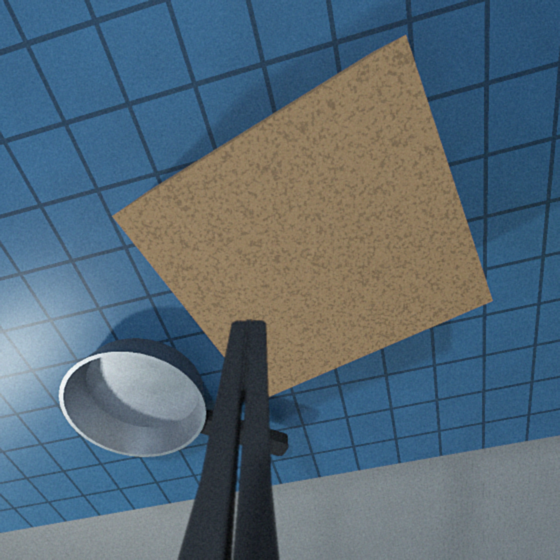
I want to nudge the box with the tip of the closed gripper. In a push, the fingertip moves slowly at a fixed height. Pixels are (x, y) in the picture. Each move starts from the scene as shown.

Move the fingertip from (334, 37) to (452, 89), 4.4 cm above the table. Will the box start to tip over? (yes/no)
no

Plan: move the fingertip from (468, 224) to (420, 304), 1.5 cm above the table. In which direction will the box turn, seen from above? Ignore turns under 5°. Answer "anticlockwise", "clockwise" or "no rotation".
clockwise

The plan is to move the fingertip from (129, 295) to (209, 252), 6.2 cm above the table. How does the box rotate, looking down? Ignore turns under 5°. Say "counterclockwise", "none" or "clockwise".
clockwise

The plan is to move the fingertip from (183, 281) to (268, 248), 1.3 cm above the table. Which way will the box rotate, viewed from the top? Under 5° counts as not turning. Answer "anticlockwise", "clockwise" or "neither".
neither

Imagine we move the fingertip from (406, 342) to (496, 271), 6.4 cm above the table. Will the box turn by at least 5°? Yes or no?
Yes

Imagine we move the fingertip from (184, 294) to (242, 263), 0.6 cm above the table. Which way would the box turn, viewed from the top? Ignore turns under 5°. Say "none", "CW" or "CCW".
none

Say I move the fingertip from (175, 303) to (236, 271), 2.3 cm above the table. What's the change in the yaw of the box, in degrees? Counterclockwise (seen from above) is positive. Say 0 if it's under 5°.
0

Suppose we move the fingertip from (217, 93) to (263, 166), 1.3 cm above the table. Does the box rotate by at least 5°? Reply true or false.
false

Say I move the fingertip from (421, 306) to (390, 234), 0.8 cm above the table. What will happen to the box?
It slides, and turns counterclockwise by about 15° (seen from above).

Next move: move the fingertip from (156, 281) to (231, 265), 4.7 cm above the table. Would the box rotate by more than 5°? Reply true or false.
false
